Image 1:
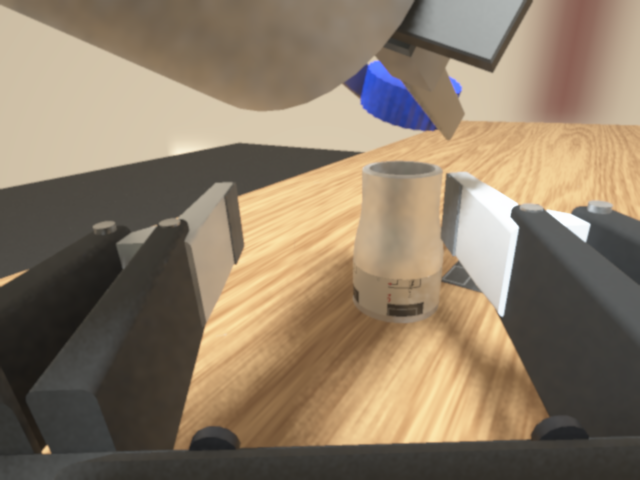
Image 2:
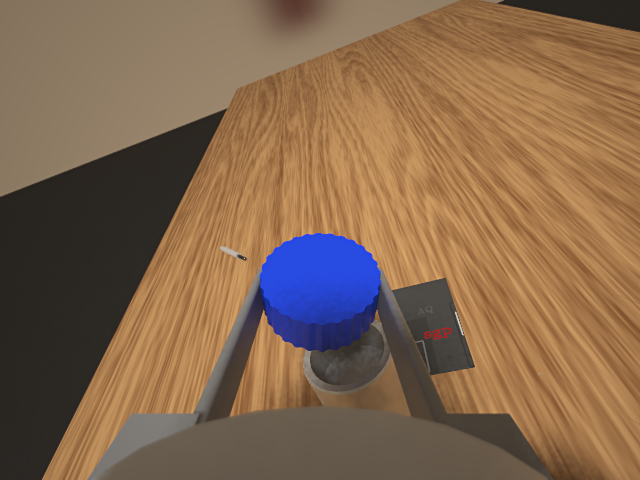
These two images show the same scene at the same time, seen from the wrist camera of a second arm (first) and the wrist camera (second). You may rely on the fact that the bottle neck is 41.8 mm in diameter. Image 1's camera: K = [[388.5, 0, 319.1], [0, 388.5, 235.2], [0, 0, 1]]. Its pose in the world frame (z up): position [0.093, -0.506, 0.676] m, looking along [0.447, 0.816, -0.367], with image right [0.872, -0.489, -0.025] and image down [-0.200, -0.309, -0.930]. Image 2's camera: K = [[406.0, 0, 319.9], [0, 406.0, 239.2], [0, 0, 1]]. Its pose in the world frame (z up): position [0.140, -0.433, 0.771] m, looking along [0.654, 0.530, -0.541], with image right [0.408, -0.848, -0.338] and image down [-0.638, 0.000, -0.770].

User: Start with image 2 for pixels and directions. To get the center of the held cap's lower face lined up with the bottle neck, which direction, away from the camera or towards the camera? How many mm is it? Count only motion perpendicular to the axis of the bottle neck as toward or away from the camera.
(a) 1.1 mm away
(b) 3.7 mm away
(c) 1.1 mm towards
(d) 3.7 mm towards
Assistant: d
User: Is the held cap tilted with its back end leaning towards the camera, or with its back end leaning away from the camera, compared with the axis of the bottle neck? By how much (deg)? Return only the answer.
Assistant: towards, 15°
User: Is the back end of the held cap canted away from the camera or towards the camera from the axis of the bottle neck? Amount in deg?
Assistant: towards, 15°
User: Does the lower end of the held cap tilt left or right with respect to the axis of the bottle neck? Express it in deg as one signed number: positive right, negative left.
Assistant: -16
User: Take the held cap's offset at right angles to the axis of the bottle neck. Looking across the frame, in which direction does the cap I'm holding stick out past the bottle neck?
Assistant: To the left.
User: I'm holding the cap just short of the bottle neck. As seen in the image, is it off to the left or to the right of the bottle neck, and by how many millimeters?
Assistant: To the left, 0.8 mm
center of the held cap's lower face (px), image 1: (404, 110)
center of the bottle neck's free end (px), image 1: (401, 167)
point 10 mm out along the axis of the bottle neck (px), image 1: (402, 148)
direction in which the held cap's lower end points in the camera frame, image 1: [-0.16, 0.75, 0.64]
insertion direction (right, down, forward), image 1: [0.03, 0.93, 0.37]
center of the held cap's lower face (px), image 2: (320, 301)
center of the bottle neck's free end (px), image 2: (346, 350)
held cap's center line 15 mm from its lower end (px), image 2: (320, 277)
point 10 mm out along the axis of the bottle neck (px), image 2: (339, 336)
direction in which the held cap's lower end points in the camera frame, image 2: [0.00, 0.72, 0.69]
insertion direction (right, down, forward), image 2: [0.34, 0.77, 0.54]
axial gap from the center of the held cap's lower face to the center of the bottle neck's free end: 28.7 mm
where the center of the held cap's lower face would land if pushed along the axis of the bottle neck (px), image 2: (341, 345)
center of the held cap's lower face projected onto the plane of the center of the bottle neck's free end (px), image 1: (401, 166)
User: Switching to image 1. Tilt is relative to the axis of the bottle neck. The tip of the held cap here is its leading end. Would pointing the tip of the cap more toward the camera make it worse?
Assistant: No
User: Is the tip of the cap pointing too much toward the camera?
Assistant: No
